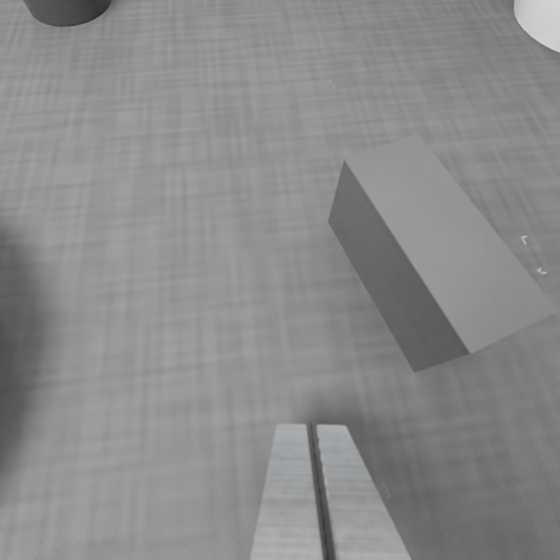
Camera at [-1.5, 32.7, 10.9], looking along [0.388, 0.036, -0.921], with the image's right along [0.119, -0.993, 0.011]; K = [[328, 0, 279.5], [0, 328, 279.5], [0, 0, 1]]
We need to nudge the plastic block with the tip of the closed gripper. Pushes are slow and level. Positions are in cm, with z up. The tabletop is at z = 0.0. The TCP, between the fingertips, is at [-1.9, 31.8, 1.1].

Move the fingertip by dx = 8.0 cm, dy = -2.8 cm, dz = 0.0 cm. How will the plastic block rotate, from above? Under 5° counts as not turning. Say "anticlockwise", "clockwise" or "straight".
clockwise
